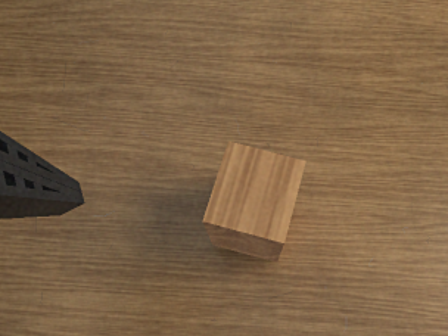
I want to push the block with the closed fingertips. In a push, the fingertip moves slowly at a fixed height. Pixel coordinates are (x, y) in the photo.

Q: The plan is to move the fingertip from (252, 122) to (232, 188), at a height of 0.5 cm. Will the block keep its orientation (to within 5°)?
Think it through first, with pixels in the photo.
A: In the photo, it goes mostly down.
The center of mass is at (254, 207). Projected to the push's height, it's at (254, 218).
The push's line passes left of the center of mass.
Pushing down, left of the center of mass, turns it counterclockwise.
Answer: No.
